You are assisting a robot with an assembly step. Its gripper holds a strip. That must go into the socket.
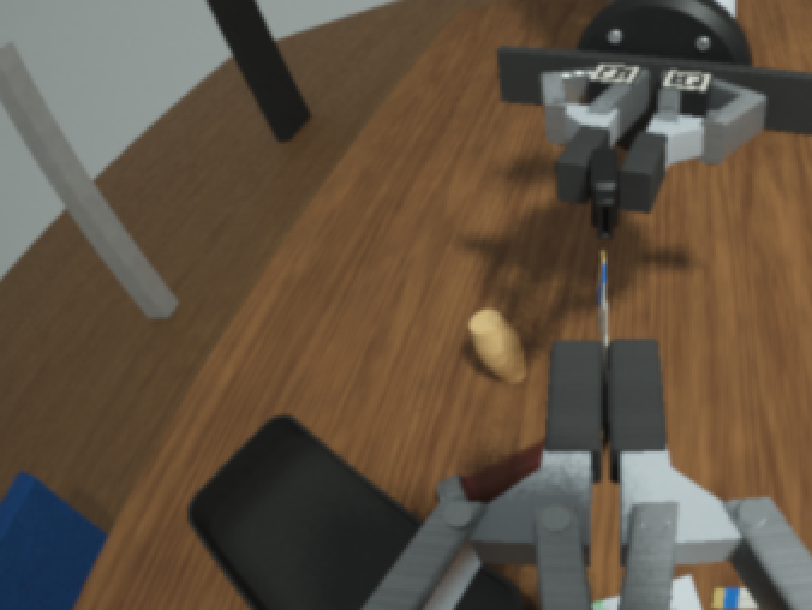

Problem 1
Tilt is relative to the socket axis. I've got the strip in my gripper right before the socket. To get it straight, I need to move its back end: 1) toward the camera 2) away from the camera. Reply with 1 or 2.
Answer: 1
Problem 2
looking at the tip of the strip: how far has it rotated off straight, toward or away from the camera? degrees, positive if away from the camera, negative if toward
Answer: -3°
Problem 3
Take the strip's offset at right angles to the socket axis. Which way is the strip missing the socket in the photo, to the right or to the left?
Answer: It's missing it to the left.
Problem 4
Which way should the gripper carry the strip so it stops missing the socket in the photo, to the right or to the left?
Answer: It should carry it to the right.
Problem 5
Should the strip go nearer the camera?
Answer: No
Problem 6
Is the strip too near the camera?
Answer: Yes
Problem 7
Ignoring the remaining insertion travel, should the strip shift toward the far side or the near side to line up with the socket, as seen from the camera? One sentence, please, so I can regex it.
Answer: It should shift toward the far side.
